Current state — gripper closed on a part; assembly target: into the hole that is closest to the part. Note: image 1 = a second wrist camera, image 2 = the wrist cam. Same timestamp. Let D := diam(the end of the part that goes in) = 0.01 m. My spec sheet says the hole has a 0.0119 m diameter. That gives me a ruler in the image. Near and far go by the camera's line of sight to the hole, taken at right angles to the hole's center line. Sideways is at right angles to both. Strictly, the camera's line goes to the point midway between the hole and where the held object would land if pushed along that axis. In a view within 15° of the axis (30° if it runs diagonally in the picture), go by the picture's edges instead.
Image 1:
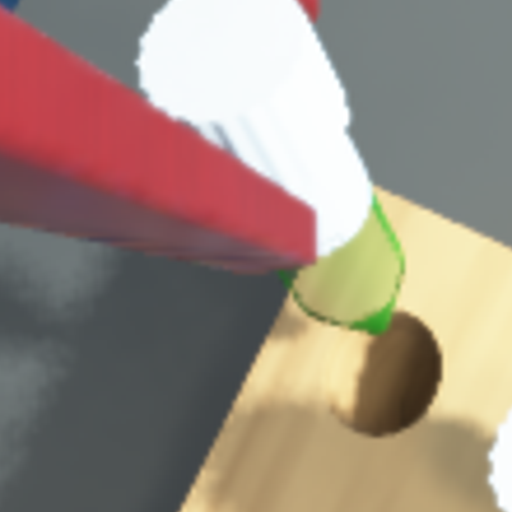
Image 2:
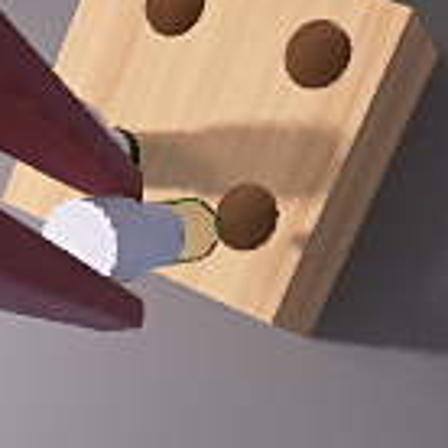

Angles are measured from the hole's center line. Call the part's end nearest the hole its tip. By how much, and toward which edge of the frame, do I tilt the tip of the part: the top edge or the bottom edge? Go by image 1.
16° toward the top edge

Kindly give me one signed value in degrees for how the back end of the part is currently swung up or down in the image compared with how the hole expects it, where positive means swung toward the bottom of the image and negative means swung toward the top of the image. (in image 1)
-16°

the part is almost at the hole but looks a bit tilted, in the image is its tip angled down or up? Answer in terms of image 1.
its tip is angled down.

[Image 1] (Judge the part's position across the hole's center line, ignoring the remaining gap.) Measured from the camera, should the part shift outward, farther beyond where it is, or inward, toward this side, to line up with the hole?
Outward

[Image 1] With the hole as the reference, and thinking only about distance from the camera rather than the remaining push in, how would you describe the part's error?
Closer to the camera than the target

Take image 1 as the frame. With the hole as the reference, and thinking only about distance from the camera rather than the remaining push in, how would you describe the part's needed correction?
Further from the camera

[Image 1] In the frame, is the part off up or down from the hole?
up

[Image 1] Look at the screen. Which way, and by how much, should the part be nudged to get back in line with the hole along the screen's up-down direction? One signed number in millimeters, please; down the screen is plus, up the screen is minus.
+4 mm

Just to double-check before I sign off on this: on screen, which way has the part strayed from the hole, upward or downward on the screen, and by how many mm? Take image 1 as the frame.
Upward, 4 mm
